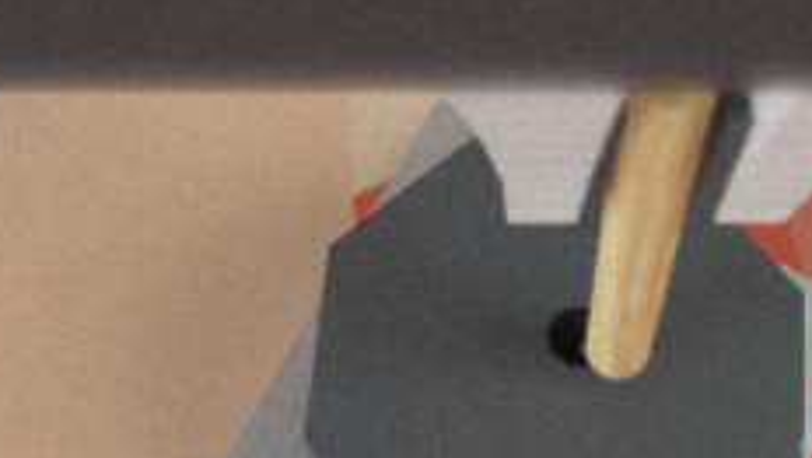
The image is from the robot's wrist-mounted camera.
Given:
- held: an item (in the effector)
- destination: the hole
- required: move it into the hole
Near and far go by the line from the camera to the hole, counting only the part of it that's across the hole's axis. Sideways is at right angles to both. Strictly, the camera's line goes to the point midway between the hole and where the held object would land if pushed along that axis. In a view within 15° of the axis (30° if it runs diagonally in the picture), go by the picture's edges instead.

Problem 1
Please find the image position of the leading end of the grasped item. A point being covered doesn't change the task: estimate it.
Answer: (617, 349)
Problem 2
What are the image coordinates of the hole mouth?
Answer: (579, 335)
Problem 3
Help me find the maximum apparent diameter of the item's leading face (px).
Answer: 62
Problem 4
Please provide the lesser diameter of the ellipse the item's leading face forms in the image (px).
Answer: 58
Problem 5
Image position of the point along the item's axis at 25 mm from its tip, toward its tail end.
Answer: (634, 259)
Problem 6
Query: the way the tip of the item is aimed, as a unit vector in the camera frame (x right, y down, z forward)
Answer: [0.07, 0.39, 0.92]
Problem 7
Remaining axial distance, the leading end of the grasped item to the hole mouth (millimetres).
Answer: 2.7 mm
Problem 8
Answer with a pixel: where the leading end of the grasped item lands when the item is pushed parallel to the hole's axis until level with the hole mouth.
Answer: (613, 356)
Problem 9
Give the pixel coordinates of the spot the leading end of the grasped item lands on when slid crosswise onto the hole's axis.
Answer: (582, 326)
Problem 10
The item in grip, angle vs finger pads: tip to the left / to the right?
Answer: Right
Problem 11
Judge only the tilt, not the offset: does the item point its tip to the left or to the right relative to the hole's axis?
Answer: Right
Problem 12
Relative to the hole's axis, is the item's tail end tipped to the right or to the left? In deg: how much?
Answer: 4 deg left
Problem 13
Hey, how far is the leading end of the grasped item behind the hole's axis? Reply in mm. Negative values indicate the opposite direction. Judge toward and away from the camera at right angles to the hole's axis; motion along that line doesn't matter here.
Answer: -0.7
